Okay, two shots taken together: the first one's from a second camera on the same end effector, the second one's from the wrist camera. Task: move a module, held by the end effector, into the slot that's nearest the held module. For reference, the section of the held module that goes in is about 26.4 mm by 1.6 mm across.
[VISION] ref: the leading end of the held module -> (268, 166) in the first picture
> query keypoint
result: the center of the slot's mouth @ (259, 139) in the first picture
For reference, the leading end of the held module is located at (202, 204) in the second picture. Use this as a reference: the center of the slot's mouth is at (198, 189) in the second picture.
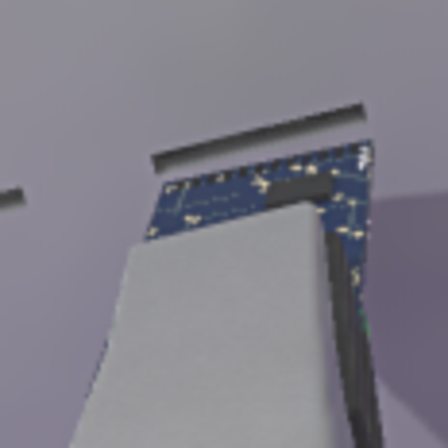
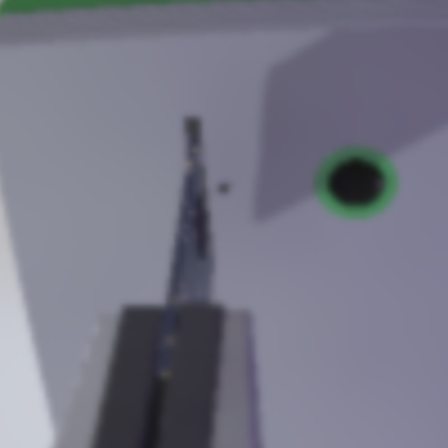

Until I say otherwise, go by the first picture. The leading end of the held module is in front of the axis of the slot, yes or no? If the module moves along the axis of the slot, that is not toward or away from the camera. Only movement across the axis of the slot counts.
no
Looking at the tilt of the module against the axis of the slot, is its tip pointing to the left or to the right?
right
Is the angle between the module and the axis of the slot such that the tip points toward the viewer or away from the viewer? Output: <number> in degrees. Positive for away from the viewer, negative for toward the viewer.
-1
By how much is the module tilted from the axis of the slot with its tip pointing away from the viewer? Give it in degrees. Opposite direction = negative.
-1
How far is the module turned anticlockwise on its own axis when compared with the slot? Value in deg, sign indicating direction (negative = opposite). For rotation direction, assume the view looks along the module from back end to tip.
0
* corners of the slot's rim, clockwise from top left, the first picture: (150, 155), (363, 102), (368, 123), (156, 176)
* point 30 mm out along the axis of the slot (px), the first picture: (260, 235)
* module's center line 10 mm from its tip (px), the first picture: (261, 199)
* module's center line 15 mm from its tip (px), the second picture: (195, 260)
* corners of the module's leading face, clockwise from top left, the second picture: (190, 137), (199, 137), (214, 264), (205, 265)
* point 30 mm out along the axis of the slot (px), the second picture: (182, 288)
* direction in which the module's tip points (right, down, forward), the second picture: [-0.01, -0.64, 0.77]
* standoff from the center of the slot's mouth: 6.6 mm
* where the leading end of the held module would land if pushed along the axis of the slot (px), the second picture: (205, 184)
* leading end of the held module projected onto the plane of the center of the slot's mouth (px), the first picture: (268, 147)
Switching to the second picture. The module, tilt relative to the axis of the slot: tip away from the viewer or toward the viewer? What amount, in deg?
6° toward
